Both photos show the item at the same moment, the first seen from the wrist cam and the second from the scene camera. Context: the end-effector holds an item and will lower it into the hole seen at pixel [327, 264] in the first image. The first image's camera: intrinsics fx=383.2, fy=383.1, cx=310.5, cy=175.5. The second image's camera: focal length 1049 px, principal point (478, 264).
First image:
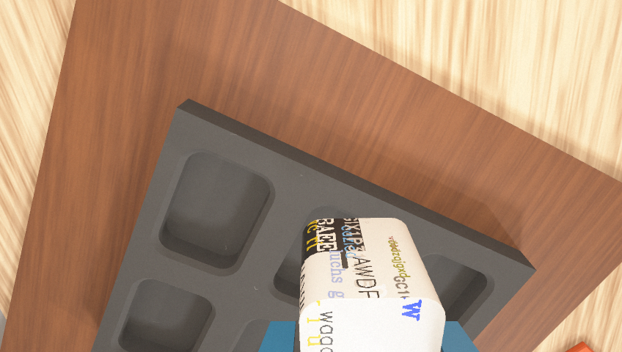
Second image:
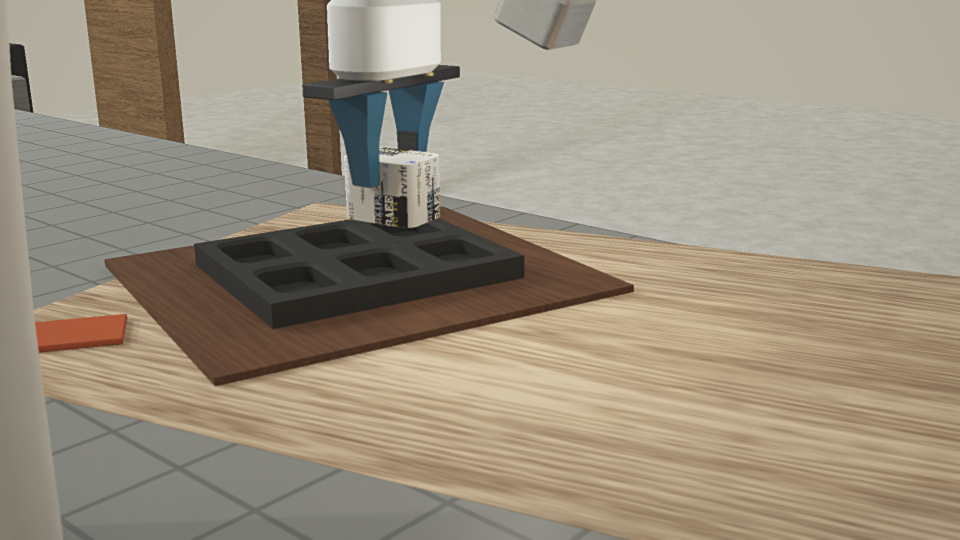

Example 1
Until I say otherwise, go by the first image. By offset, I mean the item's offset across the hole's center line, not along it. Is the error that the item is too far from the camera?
No
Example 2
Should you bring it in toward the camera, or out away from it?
Out away from it
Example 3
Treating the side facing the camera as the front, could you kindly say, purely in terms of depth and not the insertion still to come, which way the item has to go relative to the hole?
Toward the back
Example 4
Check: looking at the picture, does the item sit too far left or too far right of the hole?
Too far right
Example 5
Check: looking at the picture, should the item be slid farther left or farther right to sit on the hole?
Farther left
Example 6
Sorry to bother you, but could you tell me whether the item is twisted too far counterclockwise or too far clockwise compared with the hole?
Counterclockwise
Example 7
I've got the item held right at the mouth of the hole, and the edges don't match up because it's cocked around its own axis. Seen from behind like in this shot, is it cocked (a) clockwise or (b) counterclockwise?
b
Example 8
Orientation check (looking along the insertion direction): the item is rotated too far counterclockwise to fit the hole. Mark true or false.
True
